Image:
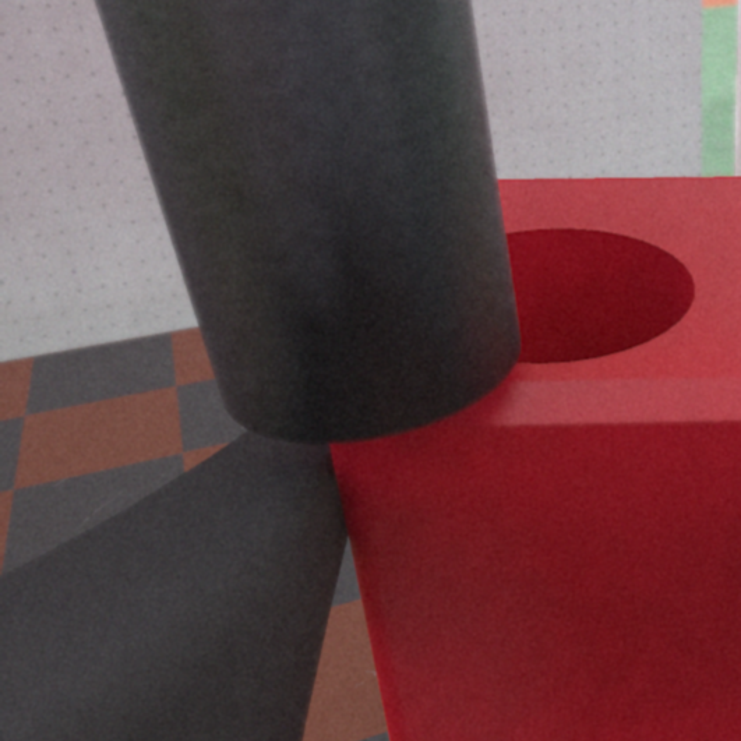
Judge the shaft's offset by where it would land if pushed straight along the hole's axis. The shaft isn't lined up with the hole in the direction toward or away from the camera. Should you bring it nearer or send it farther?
Farther
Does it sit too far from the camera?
No.
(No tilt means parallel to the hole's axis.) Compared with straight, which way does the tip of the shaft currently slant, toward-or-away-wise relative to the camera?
Toward the camera
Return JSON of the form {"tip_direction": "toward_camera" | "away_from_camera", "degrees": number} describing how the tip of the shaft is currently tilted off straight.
{"tip_direction": "toward_camera", "degrees": 2}
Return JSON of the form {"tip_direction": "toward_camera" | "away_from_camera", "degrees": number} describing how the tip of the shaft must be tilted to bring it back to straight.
{"tip_direction": "away_from_camera", "degrees": 2}
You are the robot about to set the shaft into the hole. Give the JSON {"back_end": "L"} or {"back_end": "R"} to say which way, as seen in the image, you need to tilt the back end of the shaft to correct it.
{"back_end": "R"}
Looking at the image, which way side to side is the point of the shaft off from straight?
Right
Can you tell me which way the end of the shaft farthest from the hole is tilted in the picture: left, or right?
Left
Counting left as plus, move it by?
-15 mm
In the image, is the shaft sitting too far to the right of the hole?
No
